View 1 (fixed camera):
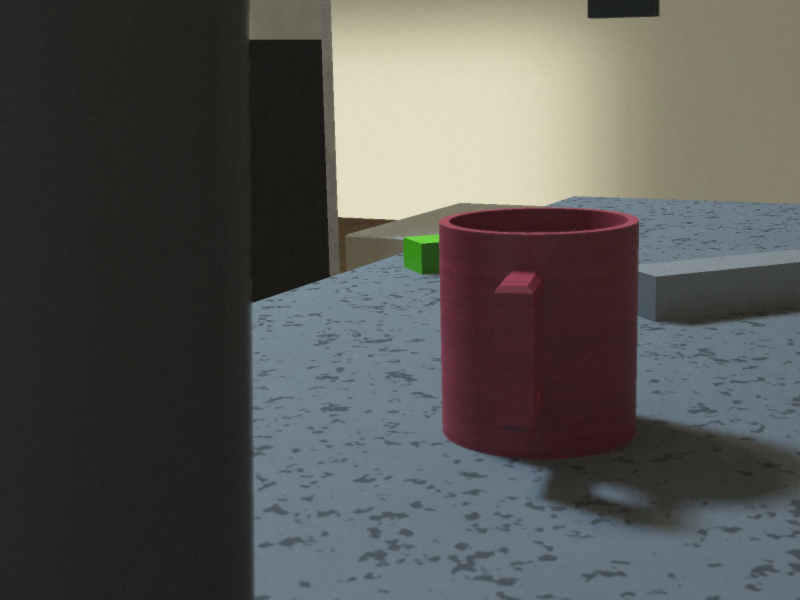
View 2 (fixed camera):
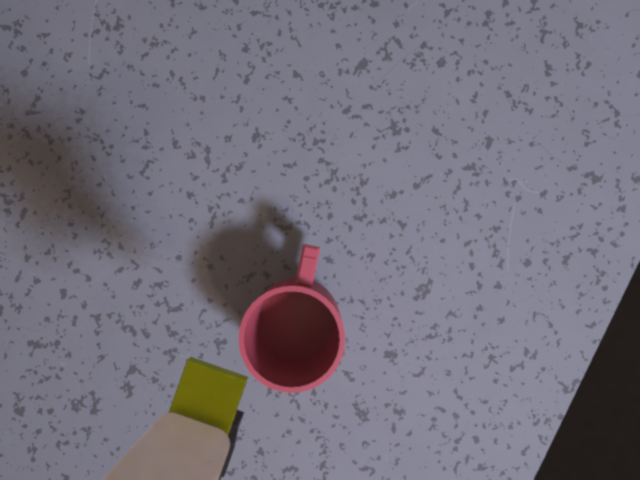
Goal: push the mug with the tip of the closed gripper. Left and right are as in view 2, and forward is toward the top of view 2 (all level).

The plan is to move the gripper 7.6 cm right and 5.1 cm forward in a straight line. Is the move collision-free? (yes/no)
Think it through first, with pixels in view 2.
Path of the gripper's tip: [218, 416] to [369, 314]
Height above the table: 14.5 cm to 14.5 cm
Nothing is in the way.
Answer: yes
